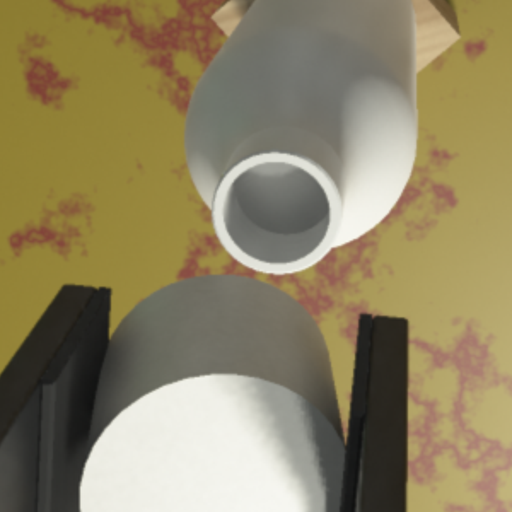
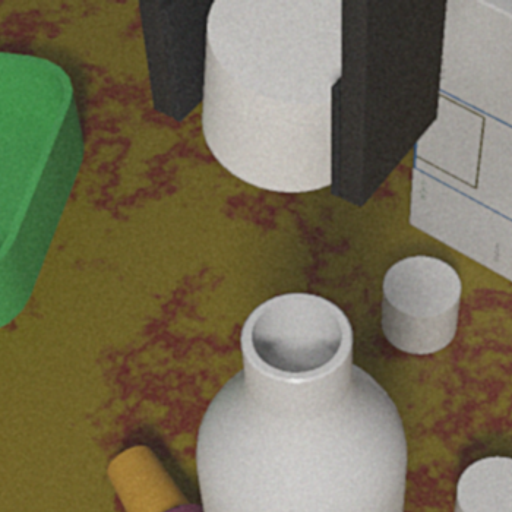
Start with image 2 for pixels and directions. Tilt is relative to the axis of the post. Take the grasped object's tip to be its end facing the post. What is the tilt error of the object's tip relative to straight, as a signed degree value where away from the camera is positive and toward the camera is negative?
+7°
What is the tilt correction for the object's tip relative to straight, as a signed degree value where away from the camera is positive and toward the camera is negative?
-7°
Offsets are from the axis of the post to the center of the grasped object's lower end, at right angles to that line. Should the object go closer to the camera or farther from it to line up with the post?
Closer
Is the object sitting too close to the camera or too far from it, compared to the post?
Too far
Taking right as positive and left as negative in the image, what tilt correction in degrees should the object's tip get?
7°
